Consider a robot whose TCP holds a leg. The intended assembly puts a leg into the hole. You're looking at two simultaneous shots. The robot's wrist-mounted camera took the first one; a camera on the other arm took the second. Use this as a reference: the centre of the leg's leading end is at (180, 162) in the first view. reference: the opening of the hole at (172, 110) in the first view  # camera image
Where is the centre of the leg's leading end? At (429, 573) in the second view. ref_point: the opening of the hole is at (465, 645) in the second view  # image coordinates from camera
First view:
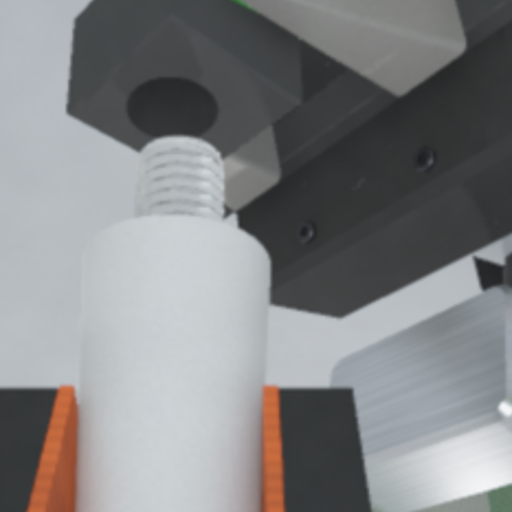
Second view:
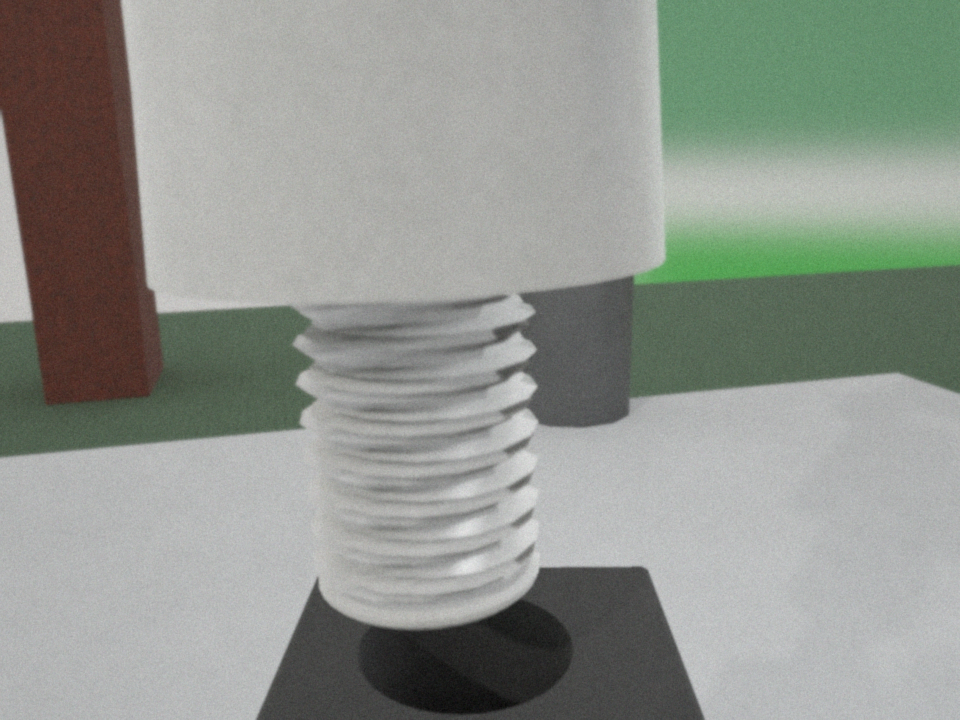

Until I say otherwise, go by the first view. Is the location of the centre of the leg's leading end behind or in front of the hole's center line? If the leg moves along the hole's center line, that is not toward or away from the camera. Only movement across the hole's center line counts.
behind
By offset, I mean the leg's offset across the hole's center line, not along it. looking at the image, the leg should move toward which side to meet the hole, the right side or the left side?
the left side
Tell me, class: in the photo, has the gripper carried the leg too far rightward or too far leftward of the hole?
It has carried it too far rightward.
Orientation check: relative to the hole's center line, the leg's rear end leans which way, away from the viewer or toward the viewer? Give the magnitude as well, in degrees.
away, 1°
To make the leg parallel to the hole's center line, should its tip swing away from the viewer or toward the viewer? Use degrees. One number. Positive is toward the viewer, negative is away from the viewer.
-1
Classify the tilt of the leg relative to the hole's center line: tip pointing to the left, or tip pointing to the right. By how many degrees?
right, 1°
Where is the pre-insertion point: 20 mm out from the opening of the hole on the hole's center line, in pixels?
(170, 202)
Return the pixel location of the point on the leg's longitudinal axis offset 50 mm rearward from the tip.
(172, 421)
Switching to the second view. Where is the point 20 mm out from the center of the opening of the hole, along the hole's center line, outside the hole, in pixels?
(459, 397)
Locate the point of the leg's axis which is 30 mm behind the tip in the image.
(404, 136)
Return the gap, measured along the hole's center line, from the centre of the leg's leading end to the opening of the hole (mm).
8.1 mm
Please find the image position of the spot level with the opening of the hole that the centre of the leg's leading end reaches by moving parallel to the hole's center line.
(432, 675)
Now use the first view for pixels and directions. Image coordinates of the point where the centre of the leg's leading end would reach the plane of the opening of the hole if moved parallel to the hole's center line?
(181, 126)
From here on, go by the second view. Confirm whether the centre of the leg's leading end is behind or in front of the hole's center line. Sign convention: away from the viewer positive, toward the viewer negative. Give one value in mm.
-3.7
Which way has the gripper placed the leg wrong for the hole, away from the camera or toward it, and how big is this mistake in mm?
Toward the camera, 3.7 mm.
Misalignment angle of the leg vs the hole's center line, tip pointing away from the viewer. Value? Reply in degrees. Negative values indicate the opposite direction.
0
